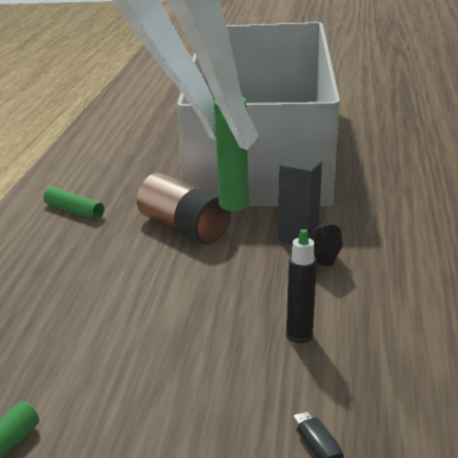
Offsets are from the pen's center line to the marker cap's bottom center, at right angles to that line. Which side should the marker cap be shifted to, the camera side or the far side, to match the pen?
The far side, 25.3 mm.
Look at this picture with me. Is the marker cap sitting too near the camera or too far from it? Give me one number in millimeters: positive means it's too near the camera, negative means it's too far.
+25.3 mm
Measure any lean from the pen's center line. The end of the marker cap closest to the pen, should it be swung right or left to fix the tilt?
It should be swung left.
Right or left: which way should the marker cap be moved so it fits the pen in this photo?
right
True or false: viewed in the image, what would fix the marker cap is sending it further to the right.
True
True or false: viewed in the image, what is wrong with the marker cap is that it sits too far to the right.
False
